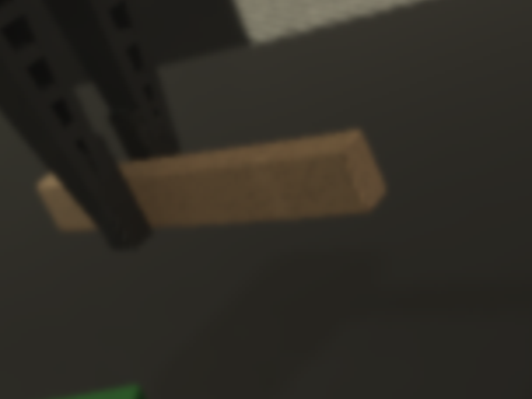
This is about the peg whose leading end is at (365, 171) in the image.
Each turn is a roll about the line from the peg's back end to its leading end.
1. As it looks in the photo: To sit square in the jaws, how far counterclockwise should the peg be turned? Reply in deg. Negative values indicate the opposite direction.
0
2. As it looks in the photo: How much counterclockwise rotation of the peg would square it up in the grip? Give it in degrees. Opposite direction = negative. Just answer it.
0
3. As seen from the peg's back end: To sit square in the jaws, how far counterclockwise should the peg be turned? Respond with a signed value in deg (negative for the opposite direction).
0
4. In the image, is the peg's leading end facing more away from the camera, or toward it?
toward
